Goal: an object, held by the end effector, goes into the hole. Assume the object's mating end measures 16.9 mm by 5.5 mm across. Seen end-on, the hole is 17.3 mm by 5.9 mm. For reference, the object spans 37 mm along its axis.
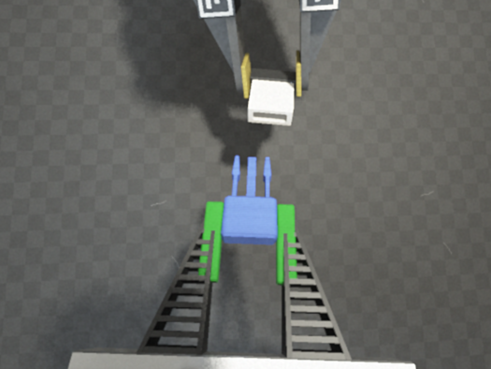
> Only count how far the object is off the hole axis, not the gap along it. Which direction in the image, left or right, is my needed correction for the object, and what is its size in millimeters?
Right, 6.2 mm
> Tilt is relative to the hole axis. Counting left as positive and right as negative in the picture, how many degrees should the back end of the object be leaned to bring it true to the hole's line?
4°
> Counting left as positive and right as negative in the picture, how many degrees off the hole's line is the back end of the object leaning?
-4°
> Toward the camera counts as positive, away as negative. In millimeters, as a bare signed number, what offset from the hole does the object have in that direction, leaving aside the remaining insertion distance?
-1.1
